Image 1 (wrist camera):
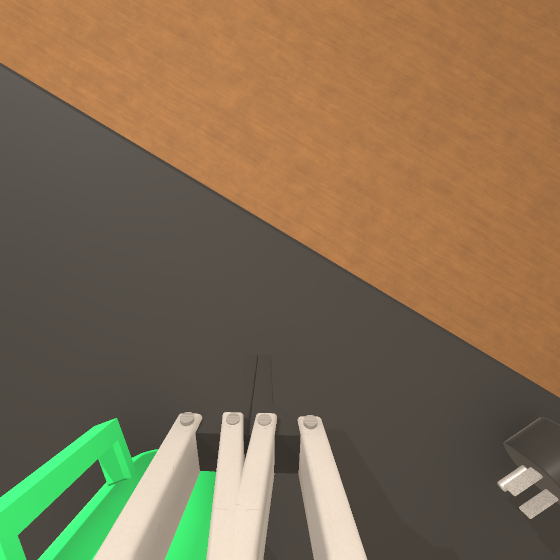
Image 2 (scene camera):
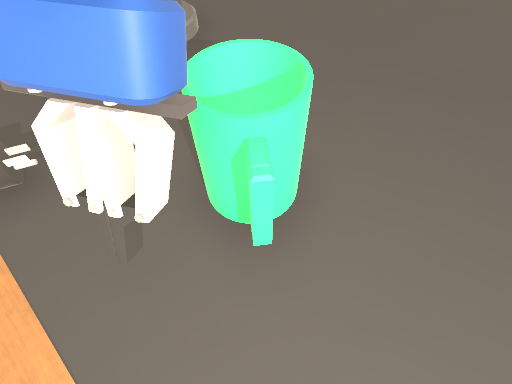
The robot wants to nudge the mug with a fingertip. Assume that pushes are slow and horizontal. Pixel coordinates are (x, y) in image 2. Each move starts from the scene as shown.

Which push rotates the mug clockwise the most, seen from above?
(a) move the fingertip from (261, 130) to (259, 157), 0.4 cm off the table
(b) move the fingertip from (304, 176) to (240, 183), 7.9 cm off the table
(b)

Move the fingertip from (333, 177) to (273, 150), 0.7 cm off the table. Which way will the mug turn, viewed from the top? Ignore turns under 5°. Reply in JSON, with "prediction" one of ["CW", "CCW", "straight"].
{"prediction": "CCW"}

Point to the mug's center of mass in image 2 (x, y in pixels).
(251, 153)
